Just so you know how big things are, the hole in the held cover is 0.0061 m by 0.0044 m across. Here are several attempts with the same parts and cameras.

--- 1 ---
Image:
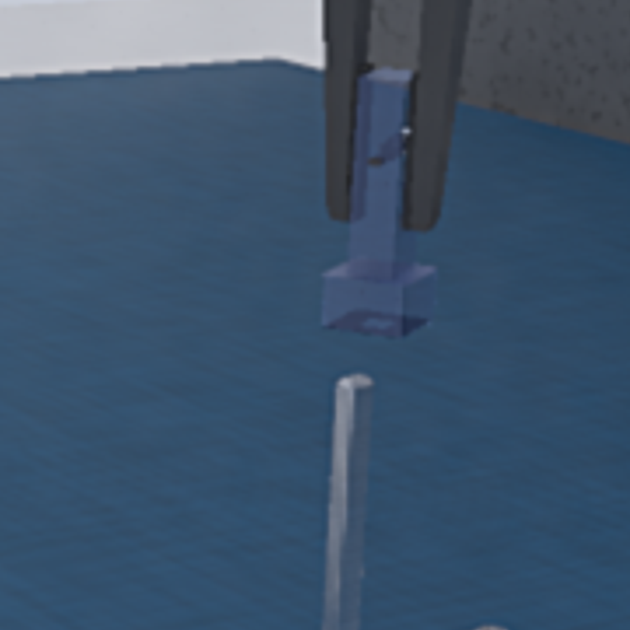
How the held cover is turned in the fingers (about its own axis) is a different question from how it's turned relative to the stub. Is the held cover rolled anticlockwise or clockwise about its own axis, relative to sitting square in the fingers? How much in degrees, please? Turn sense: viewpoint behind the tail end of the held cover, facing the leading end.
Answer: 0 degrees
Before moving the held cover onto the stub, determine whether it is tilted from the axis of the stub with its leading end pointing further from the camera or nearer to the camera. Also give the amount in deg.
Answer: 0 degrees
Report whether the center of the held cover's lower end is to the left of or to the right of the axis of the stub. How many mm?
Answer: Right, 3 mm
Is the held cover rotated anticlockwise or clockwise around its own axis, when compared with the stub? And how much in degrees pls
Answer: Anticlockwise, 22 degrees
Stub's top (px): (355, 378)
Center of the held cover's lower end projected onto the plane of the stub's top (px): (374, 378)

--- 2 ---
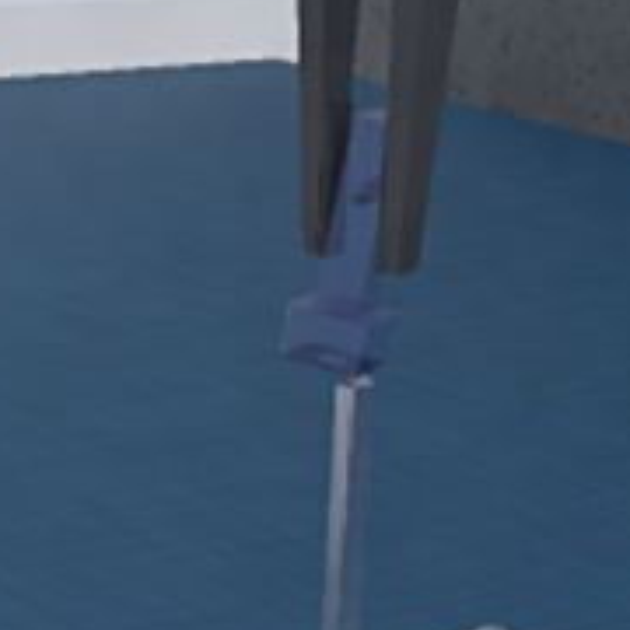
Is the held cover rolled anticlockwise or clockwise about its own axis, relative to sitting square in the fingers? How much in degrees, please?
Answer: Anticlockwise, 24 degrees
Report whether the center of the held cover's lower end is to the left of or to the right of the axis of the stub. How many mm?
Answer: Left, 4 mm
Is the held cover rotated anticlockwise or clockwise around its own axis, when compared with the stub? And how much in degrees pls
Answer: Anticlockwise, 23 degrees
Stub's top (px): (355, 378)
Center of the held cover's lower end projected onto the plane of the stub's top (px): (332, 376)

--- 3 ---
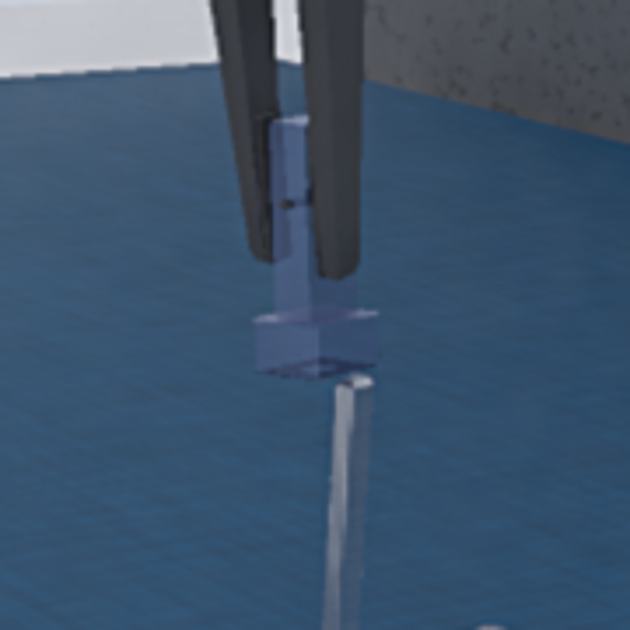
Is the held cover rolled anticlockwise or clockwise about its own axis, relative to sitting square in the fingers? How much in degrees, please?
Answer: 0 degrees
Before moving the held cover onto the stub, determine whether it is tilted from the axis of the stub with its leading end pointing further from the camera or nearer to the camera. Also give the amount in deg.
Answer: Nearer, 4 degrees
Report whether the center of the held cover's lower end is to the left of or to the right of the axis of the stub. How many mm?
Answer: Left, 6 mm
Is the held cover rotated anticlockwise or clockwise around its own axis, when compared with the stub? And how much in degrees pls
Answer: 0 degrees
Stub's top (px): (355, 378)
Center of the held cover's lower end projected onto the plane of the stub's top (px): (317, 377)

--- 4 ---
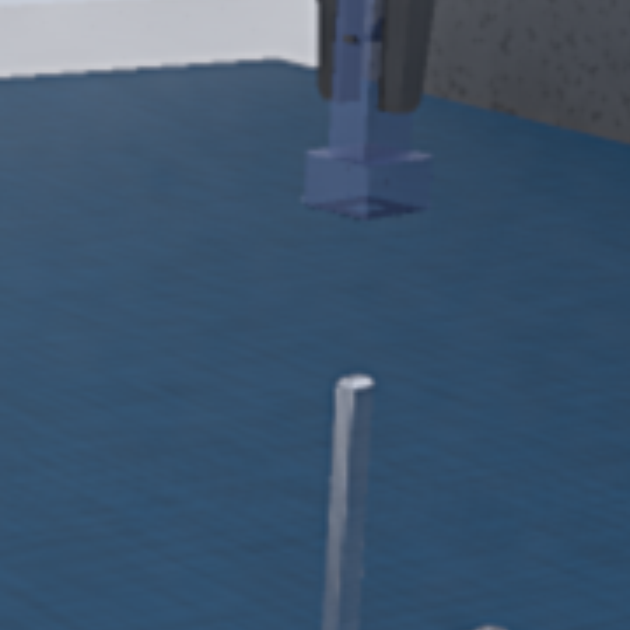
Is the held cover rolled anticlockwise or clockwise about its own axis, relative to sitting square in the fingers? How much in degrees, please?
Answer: 0 degrees
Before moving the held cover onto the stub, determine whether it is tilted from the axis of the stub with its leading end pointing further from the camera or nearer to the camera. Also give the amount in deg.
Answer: 0 degrees
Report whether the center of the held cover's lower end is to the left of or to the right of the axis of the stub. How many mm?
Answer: 0 mm
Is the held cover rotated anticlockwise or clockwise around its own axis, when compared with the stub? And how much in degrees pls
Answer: 0 degrees
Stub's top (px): (355, 378)
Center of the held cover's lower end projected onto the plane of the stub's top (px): (355, 378)

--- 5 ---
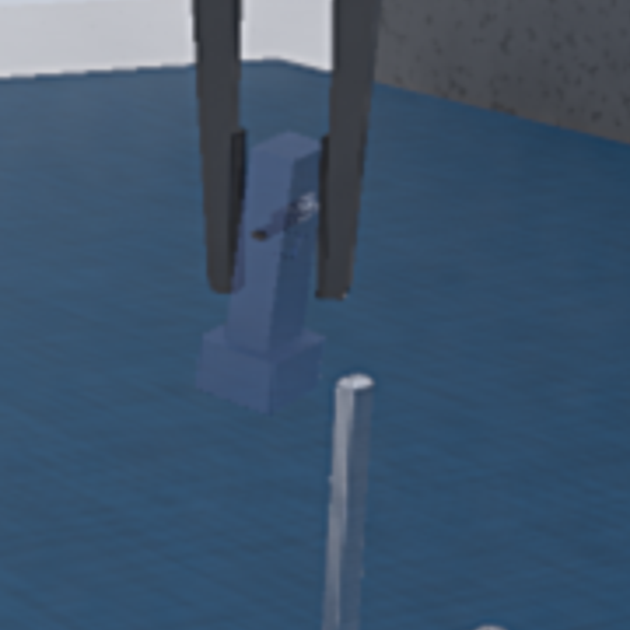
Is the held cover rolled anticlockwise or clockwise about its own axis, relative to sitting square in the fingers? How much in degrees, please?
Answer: Clockwise, 20 degrees
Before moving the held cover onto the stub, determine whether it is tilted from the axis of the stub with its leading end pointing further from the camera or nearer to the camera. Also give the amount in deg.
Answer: Further, 9 degrees
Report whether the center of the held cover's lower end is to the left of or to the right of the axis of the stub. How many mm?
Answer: Left, 16 mm
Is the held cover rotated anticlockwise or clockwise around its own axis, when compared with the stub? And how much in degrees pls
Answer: Anticlockwise, 14 degrees
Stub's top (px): (355, 378)
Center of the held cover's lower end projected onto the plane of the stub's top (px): (255, 399)

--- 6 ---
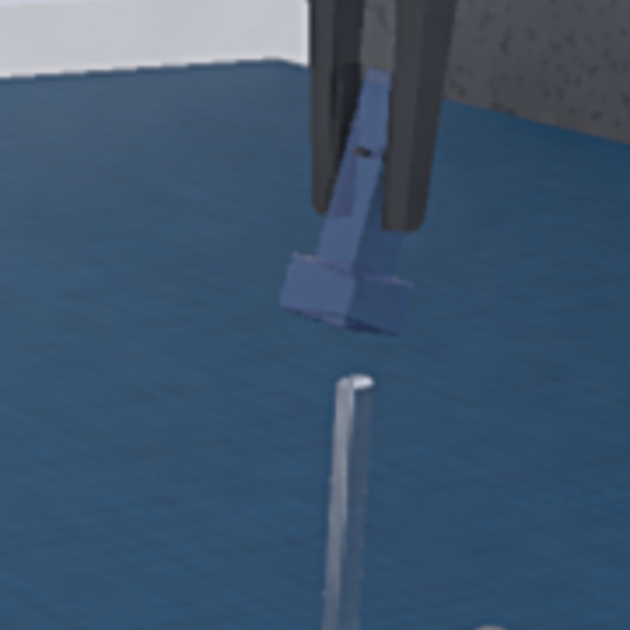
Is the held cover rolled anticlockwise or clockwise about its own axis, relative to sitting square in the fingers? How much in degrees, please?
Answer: Anticlockwise, 1 degree
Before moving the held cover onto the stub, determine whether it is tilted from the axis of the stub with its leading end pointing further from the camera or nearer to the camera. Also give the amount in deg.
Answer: Nearer, 6 degrees
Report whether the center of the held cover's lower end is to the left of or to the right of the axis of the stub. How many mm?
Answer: Left, 3 mm
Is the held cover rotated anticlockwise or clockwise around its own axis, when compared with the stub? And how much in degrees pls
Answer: Anticlockwise, 2 degrees
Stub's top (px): (355, 378)
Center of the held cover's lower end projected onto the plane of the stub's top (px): (335, 379)

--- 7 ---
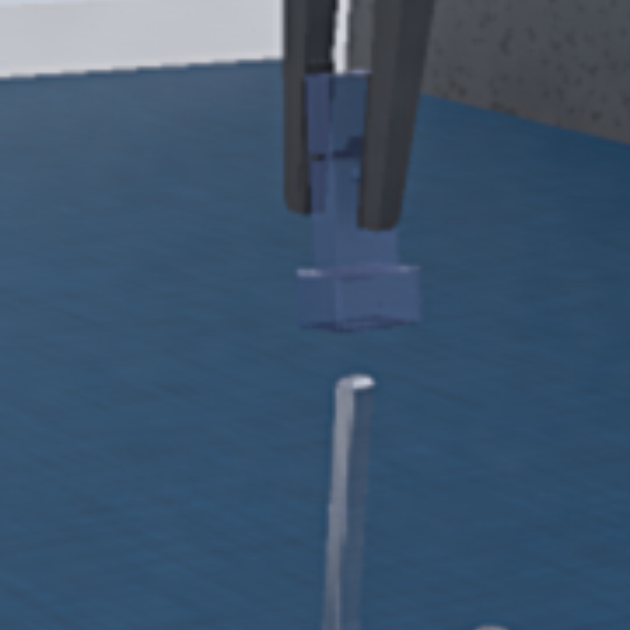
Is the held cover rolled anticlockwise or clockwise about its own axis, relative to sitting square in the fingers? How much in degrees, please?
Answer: Clockwise, 17 degrees
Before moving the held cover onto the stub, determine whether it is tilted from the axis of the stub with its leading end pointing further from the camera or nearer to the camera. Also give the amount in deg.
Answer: Nearer, 6 degrees
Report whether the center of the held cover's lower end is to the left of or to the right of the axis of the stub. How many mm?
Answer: 0 mm
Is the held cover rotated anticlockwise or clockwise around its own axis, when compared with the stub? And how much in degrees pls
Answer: Clockwise, 17 degrees
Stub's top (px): (355, 378)
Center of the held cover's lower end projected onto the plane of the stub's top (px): (356, 377)

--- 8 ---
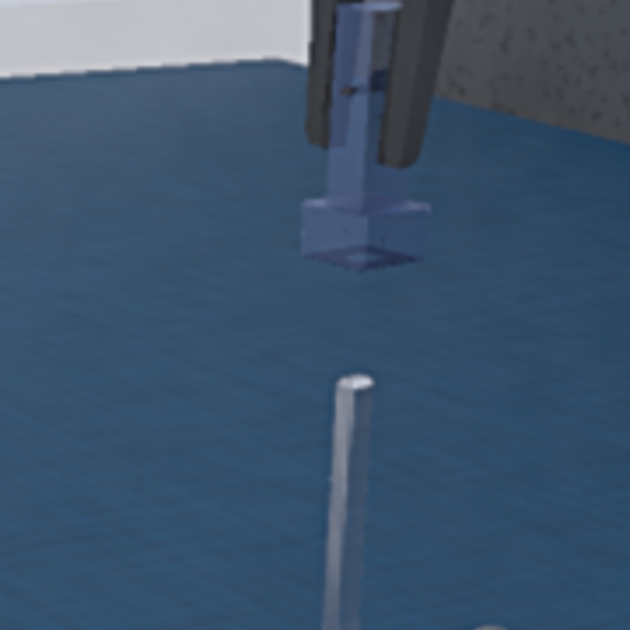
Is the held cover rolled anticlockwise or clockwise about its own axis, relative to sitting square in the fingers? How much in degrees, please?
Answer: Clockwise, 5 degrees
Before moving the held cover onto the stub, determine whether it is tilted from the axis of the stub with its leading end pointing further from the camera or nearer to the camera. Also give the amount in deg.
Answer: 0 degrees
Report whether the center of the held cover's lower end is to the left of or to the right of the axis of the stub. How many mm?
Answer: 0 mm
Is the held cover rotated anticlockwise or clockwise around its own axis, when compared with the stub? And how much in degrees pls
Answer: 0 degrees
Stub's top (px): (355, 378)
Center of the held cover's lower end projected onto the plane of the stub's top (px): (356, 377)
